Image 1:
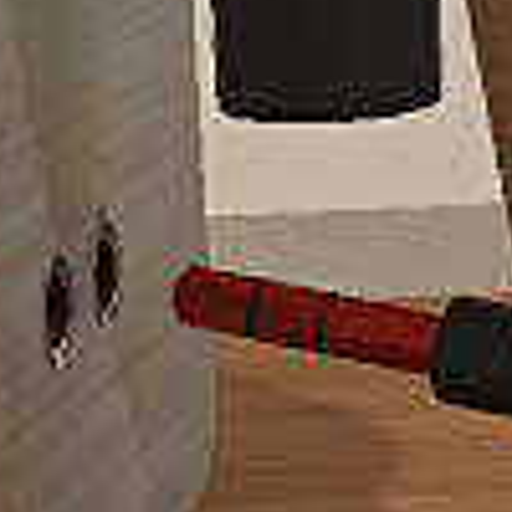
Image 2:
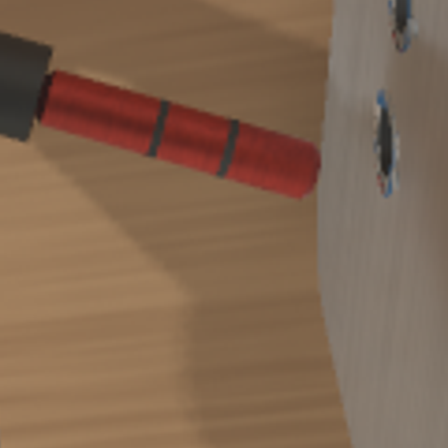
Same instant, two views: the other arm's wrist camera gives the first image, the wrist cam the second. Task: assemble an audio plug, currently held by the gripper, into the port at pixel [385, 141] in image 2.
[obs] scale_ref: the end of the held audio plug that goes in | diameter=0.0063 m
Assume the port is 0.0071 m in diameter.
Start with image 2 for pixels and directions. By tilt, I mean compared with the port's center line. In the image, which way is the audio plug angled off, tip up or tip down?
Tip down
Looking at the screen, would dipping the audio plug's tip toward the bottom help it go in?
No
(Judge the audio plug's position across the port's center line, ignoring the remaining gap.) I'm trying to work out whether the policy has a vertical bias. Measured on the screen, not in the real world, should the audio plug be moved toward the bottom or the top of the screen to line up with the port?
Top
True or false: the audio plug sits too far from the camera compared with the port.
True
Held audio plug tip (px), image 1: (181, 293)
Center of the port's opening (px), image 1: (105, 274)
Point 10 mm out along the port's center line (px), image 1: (202, 273)
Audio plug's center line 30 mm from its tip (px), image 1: (452, 348)
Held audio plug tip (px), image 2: (315, 173)
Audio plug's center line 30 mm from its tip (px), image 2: (40, 94)
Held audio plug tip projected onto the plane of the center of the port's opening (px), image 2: (373, 174)
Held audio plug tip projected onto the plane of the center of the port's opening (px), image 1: (125, 293)
